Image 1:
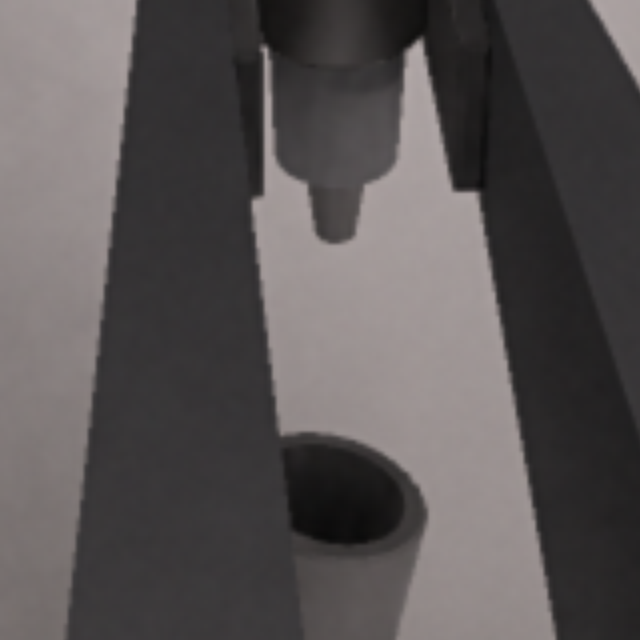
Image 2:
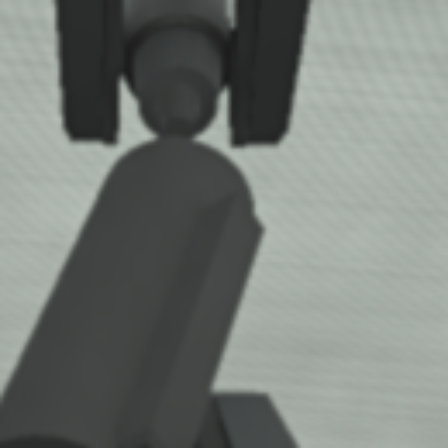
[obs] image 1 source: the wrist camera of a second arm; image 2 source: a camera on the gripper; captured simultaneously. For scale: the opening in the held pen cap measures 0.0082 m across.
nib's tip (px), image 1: [335, 232]
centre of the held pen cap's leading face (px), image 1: [330, 493]
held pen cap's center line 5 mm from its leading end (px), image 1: [313, 562]
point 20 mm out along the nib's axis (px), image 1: [332, 529]
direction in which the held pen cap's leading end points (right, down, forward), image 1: [0.13, -0.86, -0.50]
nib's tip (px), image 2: [178, 129]
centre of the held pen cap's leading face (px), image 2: [177, 207]
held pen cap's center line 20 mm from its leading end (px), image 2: [122, 341]
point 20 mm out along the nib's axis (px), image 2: [180, 246]
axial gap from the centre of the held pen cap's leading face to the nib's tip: 16.4 mm
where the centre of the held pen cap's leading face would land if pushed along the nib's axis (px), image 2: [175, 114]
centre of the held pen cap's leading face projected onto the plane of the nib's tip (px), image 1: [332, 246]

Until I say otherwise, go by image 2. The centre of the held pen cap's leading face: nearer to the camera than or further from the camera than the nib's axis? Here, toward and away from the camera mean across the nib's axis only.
nearer

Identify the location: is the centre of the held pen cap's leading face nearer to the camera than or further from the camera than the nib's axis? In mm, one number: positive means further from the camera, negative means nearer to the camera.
-1.3

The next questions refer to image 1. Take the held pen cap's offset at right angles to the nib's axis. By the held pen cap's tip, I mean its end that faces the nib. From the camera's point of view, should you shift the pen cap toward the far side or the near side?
The far side

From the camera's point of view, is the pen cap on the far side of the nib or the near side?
The near side
